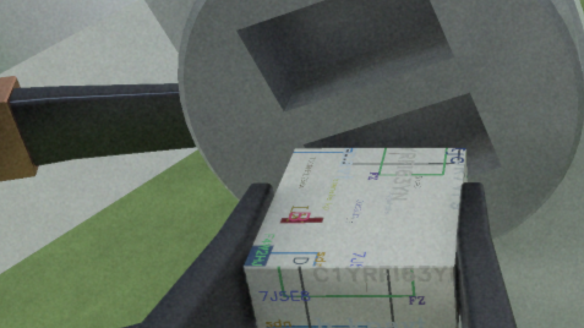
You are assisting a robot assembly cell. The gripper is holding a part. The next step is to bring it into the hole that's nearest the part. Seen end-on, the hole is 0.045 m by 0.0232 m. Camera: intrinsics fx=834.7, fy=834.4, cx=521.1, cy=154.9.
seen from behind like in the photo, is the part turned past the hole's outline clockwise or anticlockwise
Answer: clockwise
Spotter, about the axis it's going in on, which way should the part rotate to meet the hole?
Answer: Counterclockwise
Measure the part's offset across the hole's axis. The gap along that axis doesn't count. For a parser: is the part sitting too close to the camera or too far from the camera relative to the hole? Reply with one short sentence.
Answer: It is too close to the camera.
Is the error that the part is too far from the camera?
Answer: No
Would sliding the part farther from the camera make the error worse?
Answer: No
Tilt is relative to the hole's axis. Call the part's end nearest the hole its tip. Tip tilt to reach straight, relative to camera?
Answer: 2.0° toward the camera.
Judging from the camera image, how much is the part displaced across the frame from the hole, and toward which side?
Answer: 4 mm toward the left
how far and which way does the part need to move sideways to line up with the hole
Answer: 4 mm right
